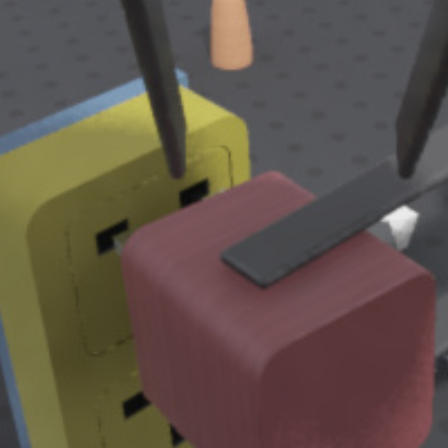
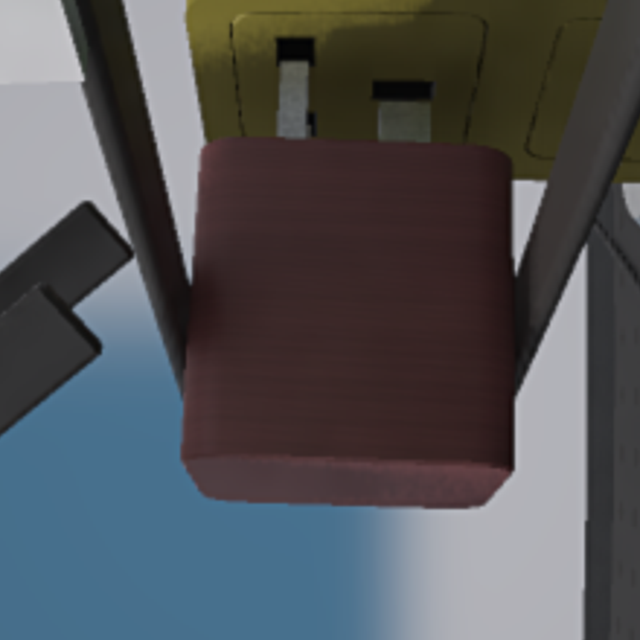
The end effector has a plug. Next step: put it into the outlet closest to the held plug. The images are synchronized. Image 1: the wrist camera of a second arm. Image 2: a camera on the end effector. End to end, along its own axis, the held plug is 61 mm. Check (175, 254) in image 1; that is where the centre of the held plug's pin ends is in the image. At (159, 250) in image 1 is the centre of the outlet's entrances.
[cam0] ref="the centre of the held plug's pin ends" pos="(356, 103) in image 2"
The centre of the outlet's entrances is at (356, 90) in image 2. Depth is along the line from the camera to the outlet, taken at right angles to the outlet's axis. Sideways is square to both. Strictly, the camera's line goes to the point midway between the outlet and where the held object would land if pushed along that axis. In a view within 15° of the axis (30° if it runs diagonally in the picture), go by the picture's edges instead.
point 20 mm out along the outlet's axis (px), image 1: (216, 292)
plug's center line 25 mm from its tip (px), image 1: (240, 309)
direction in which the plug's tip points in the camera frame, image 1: [-0.59, -0.40, 0.70]
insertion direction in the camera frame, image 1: [-0.66, -0.39, 0.64]
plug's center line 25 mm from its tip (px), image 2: (352, 251)
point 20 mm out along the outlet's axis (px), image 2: (358, 200)
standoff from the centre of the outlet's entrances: 3.6 mm
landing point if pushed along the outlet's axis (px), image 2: (356, 84)
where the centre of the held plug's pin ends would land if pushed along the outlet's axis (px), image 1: (165, 247)
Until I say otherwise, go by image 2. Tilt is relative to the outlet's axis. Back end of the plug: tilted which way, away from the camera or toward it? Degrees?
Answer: Away from the camera, 5°
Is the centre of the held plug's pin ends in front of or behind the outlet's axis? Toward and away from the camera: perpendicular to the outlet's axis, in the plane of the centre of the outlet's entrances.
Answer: in front
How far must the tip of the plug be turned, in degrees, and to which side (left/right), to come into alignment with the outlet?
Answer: 2 degrees, left
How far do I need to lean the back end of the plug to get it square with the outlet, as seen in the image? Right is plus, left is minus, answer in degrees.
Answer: 2°
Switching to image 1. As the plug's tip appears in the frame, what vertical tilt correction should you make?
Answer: Tip tilted down
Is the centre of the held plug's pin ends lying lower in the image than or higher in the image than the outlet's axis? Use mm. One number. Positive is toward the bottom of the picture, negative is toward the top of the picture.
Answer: -1.5
